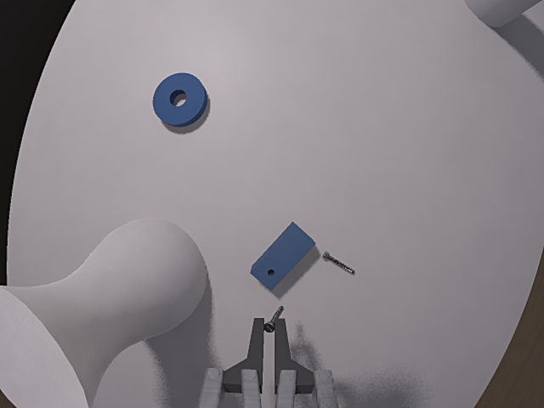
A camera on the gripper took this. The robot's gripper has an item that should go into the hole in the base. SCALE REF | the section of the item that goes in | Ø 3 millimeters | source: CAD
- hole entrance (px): x=271, y=272
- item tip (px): x=281, y=307
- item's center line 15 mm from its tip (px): x=275, y=318
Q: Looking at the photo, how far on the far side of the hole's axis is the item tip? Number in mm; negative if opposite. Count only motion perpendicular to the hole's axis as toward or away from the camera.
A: 14.5
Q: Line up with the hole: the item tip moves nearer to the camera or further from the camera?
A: nearer
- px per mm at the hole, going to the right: 1.5
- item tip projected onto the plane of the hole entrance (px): x=280, y=293
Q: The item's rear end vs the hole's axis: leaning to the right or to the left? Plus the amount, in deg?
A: left, 15.7°
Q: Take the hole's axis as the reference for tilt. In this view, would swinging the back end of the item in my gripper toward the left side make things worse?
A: Yes
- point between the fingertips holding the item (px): x=269, y=323
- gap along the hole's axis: 25.0 mm
